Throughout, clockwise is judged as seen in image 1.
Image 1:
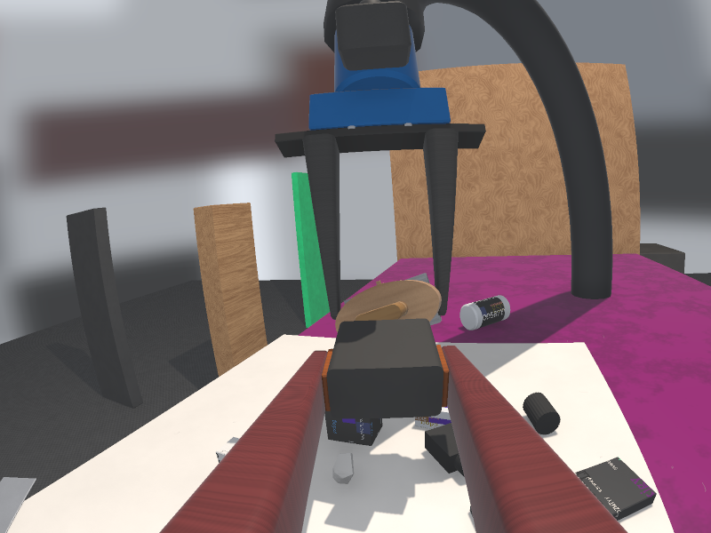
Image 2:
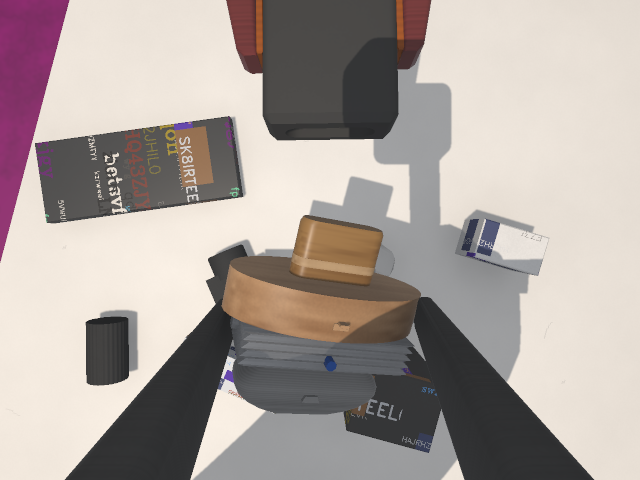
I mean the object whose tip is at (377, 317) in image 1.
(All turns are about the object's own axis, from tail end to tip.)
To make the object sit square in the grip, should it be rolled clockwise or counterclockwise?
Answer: Clockwise
